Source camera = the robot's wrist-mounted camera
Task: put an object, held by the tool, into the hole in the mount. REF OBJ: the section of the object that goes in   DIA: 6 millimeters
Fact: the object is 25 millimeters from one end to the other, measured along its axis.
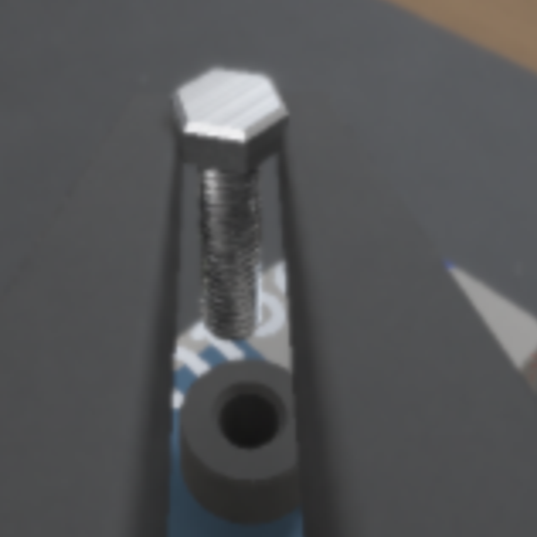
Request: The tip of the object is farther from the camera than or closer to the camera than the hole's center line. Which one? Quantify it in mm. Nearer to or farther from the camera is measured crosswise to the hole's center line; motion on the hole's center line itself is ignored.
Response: farther, 0.5 mm
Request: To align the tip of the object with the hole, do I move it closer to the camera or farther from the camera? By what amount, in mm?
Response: closer, 0.5 mm
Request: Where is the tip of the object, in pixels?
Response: (231, 318)
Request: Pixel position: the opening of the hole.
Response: (248, 415)
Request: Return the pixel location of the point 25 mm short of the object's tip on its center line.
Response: (228, 102)
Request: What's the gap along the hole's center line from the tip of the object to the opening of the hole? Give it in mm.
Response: 12.5 mm
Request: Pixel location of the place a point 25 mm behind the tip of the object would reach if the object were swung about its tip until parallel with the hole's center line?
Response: (228, 102)
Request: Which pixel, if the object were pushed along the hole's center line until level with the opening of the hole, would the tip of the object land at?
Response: (233, 410)
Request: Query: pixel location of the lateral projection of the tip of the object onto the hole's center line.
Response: (248, 322)
